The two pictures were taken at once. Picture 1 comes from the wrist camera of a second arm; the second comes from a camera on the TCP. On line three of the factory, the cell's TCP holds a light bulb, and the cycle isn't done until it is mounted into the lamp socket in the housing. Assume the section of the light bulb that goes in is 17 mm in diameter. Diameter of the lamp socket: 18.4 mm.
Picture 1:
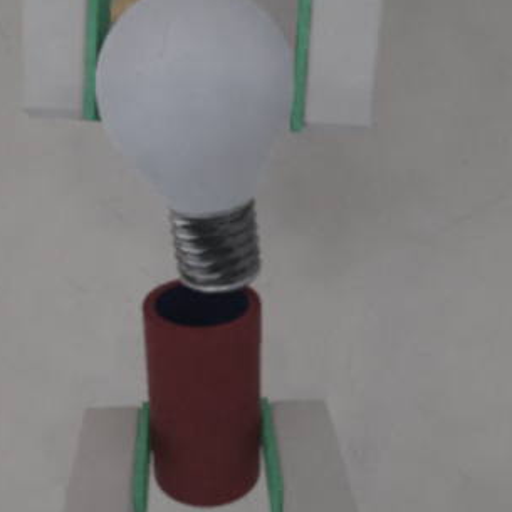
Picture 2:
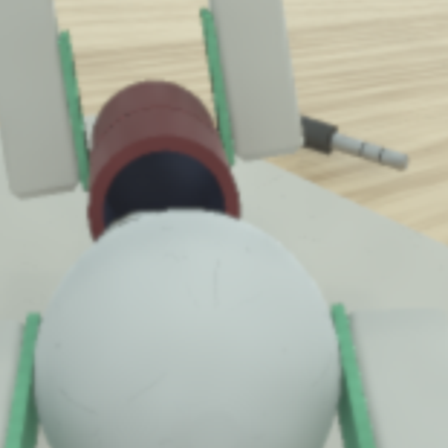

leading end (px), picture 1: (220, 273)
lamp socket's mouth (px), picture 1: (201, 302)
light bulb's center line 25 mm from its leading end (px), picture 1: (204, 155)
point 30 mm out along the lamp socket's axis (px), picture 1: (196, 152)
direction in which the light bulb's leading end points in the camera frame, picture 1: [0.13, 0.90, 0.41]
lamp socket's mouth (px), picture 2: (164, 211)
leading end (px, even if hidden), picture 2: (146, 266)
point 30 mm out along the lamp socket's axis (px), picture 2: (176, 287)
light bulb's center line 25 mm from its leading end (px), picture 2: (170, 327)
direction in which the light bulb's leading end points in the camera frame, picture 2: [-0.16, -0.05, 0.99]
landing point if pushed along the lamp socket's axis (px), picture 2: (145, 260)
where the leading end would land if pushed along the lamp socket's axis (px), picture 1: (220, 285)
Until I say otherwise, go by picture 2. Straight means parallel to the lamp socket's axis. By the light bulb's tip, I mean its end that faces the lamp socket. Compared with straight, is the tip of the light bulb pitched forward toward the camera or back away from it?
The tip is pitched back away from the camera.
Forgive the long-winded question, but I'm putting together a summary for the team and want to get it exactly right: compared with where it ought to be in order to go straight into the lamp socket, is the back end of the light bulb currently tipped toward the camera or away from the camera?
Toward
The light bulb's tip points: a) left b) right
a
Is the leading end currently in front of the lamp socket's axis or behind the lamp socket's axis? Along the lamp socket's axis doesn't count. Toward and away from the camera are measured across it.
behind
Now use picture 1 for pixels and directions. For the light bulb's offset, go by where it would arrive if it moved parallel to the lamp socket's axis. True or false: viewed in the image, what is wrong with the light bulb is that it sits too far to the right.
True
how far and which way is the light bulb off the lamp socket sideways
3.8 mm right
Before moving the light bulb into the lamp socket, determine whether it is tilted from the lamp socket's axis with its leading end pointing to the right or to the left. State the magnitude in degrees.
6 degrees right
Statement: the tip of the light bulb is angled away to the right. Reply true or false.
true
